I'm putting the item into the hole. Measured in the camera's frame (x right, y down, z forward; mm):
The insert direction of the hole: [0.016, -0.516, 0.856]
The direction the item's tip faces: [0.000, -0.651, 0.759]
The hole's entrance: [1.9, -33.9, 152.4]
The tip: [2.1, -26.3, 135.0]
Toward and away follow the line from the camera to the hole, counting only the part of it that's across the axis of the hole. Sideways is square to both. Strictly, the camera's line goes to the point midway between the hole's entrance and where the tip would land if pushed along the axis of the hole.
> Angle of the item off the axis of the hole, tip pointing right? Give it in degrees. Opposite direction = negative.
-1.0
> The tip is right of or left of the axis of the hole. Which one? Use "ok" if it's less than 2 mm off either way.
ok
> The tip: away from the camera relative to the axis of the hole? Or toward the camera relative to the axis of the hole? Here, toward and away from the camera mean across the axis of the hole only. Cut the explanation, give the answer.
toward
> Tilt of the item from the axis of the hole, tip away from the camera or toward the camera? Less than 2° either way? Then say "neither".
toward
